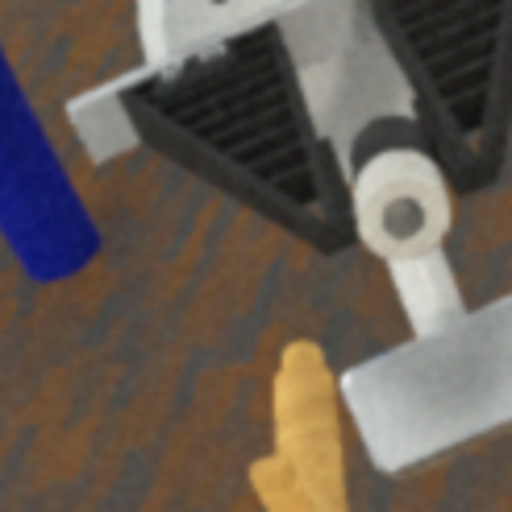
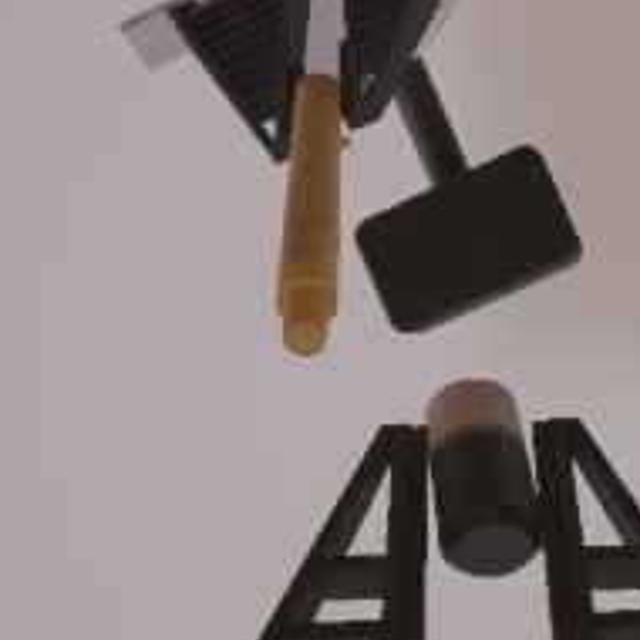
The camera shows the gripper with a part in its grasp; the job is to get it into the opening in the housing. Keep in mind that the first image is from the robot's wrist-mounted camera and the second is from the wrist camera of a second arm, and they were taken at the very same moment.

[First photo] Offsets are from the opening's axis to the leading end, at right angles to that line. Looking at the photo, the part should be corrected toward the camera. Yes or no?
Yes

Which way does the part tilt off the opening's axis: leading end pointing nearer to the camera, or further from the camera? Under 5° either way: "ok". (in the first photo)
ok
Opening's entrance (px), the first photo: (404, 220)
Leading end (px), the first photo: (302, 357)
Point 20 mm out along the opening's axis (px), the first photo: (417, 289)
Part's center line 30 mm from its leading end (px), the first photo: (310, 478)
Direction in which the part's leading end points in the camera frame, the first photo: [-0.03, -0.64, 0.77]
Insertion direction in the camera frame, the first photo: [-0.02, -0.64, 0.77]
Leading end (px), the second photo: (304, 340)
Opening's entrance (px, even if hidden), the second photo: (471, 412)
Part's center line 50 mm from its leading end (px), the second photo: (316, 152)
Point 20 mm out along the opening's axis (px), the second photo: (456, 323)
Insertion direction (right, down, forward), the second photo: [0.11, 0.63, -0.77]
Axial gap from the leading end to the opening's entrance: 2 mm
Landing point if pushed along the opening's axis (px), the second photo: (304, 348)
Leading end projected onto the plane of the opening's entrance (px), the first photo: (302, 351)
